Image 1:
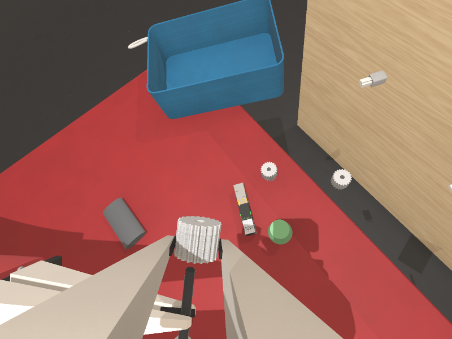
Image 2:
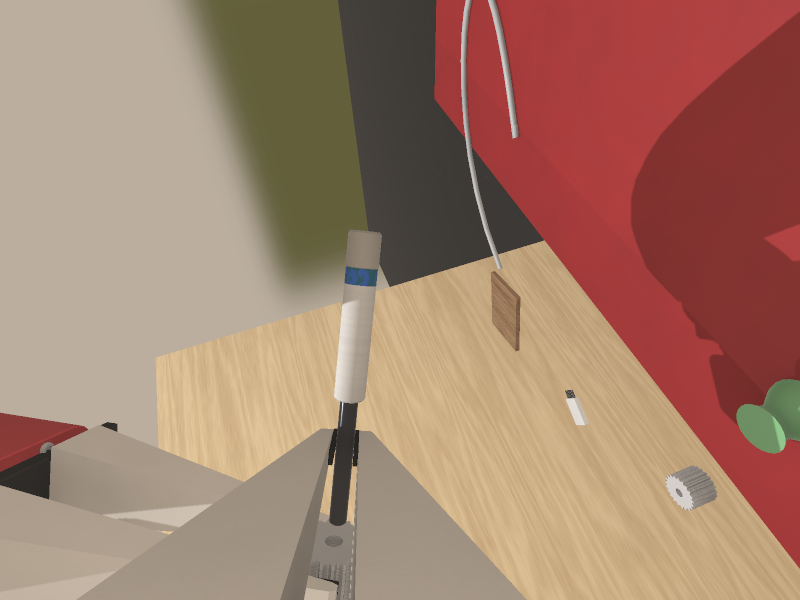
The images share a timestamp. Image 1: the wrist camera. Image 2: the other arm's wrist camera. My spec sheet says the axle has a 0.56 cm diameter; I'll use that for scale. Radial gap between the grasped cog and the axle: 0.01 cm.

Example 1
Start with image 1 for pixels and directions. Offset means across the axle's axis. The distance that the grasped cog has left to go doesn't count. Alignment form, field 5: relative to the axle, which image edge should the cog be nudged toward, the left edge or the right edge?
Left edge
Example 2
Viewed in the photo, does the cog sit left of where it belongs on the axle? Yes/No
No
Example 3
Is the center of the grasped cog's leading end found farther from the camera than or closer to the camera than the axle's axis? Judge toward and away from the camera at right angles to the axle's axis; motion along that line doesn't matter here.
closer
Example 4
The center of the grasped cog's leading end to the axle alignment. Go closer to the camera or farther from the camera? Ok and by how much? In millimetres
farther, 1.2 mm
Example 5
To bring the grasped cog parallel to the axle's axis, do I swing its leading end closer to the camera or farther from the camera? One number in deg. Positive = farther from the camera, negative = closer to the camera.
0
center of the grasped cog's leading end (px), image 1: [195, 255]
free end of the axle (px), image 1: [190, 268]
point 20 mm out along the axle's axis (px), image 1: [194, 233]
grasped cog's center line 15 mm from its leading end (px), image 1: [199, 228]
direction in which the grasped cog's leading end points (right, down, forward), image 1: [-0.12, 0.99, 0.02]
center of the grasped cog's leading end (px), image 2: [333, 540]
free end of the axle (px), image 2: [337, 522]
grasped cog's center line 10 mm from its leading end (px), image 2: [331, 569]
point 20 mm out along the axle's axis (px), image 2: [332, 580]
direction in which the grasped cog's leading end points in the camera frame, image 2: [0.10, -0.99, -0.12]
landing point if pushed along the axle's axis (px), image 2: [336, 517]
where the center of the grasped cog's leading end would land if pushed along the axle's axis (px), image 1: [194, 269]
